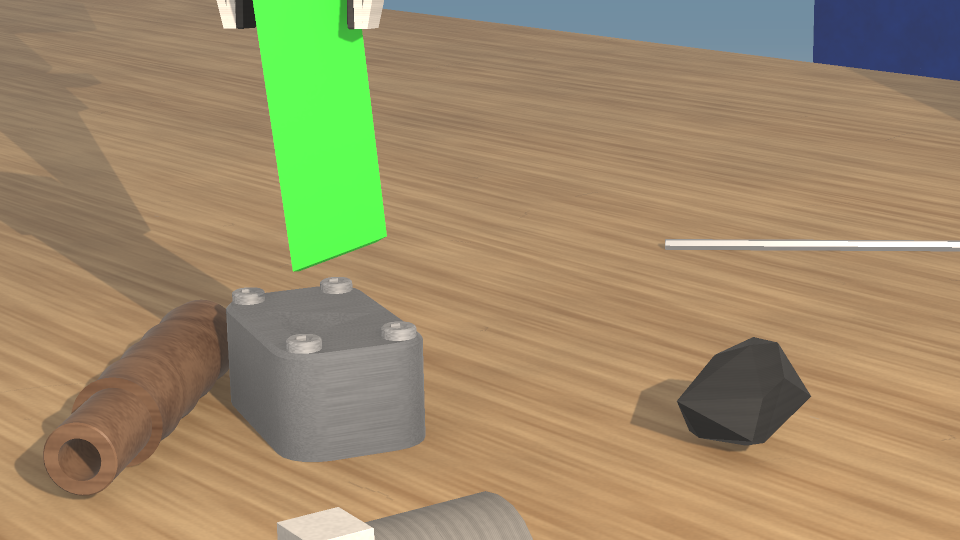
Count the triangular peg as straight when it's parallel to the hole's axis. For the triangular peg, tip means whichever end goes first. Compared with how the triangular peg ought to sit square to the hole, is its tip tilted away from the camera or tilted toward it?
Away from the camera

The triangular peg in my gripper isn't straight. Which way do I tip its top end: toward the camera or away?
Away from the camera.

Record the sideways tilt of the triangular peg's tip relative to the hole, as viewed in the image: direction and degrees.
Right, 5°

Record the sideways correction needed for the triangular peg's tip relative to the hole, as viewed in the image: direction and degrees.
Left, 5°

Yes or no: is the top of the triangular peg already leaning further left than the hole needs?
yes

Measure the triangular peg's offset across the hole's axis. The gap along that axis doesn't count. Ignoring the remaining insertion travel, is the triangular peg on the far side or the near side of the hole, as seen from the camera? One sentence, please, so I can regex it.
It is on the far side.

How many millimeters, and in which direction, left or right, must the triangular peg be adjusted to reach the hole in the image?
3.6 mm, left

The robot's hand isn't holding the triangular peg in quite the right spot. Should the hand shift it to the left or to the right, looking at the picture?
It should shift it to the left.

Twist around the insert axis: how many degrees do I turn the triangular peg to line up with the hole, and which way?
19°, counterclockwise

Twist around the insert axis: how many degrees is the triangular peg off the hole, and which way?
19°, clockwise
